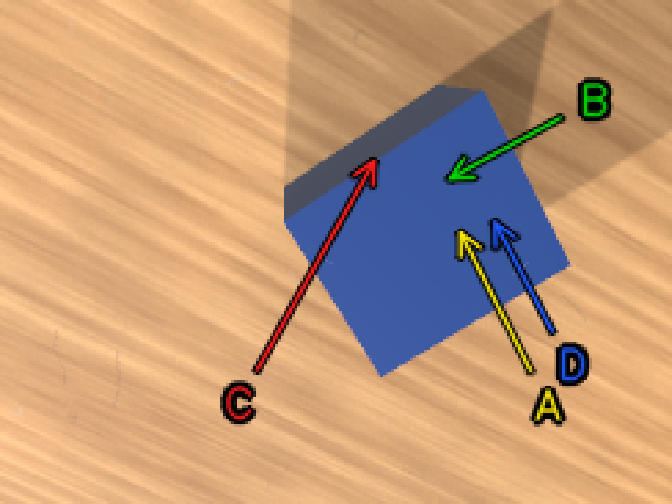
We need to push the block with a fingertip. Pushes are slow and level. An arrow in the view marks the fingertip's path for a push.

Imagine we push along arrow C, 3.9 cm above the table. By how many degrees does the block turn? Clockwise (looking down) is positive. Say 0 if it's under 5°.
33
